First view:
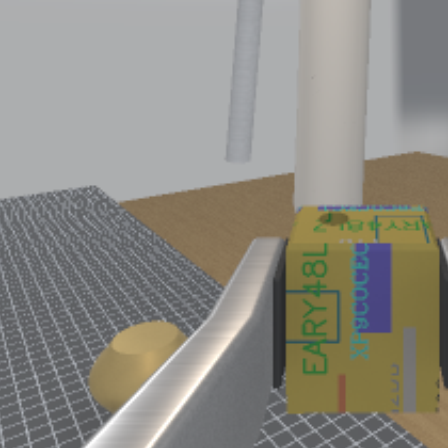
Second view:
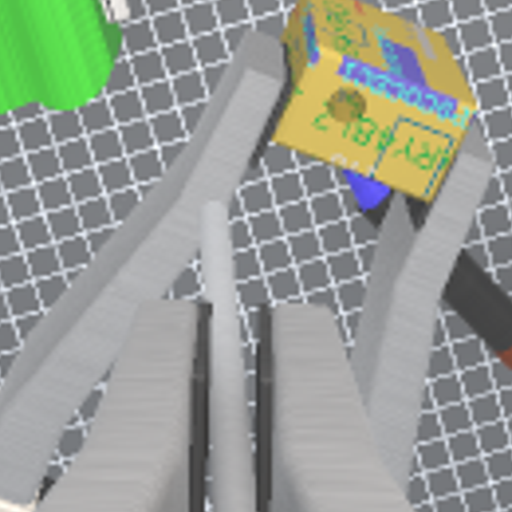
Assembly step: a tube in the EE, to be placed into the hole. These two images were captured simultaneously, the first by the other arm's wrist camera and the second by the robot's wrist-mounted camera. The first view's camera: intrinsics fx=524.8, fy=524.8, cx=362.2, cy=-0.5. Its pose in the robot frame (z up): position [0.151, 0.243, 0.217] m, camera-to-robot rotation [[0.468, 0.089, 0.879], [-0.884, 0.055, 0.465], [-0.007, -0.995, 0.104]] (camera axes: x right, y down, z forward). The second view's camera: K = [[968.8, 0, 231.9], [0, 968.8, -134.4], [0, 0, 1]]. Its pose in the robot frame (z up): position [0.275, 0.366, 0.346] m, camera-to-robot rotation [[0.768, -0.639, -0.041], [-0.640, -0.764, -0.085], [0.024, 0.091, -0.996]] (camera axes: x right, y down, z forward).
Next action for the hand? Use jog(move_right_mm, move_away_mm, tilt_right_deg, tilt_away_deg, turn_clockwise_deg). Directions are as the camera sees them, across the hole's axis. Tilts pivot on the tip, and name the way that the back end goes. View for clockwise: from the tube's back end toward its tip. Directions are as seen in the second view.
jog(23.4, -7.8, -5, -1, 0)
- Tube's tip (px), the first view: (238, 159)
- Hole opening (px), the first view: (334, 218)
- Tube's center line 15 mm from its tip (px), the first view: (244, 81)
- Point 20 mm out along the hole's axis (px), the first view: (334, 131)
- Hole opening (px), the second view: (346, 105)
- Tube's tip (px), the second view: (213, 213)
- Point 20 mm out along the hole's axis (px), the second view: (359, 164)
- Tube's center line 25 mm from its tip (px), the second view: (221, 320)
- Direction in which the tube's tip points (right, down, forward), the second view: [-0.06, -0.23, 0.97]
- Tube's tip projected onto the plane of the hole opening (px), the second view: (218, 152)
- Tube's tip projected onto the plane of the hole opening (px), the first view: (238, 258)
